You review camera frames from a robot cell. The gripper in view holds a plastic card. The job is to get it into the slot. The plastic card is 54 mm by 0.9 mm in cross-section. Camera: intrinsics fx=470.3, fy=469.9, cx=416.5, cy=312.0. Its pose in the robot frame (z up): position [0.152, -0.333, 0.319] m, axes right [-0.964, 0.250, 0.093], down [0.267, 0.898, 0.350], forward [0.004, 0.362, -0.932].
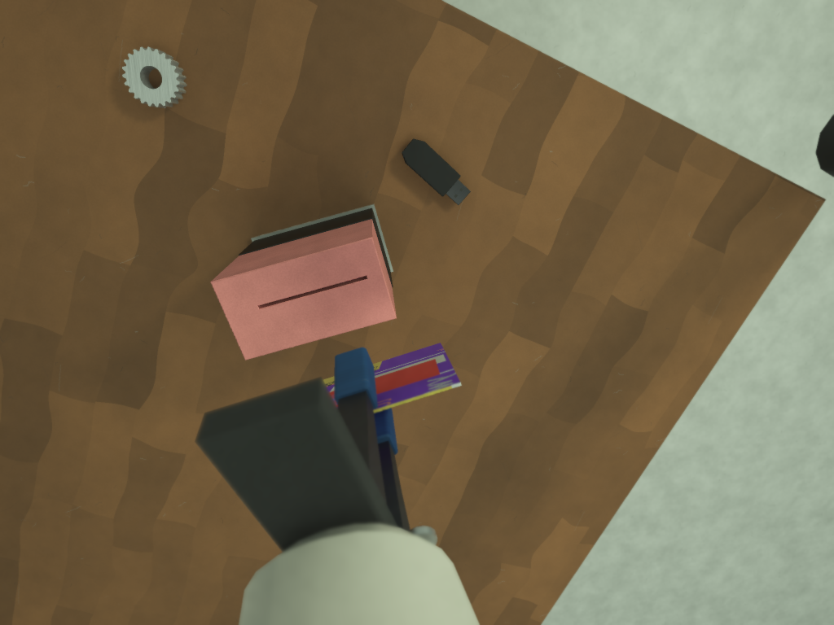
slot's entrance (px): (312, 292)
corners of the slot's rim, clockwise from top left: (259, 305), (364, 276), (365, 279), (260, 308)
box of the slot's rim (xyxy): [259, 276, 365, 308]
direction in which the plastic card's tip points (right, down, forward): [-0.01, -0.05, 1.00]
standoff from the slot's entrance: 36 mm
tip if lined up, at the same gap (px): (302, 319)
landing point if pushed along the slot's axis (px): (380, 330)
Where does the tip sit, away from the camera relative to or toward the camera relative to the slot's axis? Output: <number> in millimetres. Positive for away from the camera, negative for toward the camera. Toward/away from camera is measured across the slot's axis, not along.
15
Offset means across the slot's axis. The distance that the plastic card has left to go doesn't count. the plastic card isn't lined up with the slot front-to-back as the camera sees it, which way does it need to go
forward, toward the camera
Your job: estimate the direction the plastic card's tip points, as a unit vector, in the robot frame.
[0.00, 0.31, -0.95]
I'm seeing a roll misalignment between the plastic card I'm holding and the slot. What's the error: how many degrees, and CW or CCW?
2° CCW
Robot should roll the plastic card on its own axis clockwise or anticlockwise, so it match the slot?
clockwise
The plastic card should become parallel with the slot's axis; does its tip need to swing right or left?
left
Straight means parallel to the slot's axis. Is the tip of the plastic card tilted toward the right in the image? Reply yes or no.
yes
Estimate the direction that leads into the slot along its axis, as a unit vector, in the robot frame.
[0.00, 0.00, -1.00]
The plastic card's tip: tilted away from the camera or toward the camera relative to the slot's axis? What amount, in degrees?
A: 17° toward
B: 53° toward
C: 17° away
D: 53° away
C
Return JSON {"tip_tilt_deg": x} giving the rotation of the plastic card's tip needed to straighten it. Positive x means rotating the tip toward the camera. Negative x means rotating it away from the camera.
{"tip_tilt_deg": 17}
